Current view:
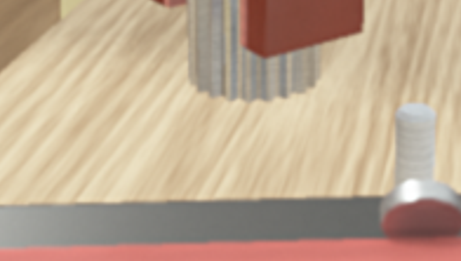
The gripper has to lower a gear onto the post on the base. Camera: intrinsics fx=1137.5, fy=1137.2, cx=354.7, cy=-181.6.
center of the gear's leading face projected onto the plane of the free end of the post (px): (255, 157)
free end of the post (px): (415, 108)
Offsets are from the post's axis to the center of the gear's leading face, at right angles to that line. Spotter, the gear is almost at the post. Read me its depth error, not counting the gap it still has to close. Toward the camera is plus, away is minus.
+24.1 mm
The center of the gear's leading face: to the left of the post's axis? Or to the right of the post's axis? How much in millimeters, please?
left, 33.5 mm
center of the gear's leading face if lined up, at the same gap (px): (417, 35)
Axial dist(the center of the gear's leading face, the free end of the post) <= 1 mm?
no
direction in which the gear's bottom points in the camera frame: [-0.01, 0.99, 0.16]
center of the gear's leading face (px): (255, 76)
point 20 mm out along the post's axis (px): (417, 21)
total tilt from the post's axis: 0 degrees
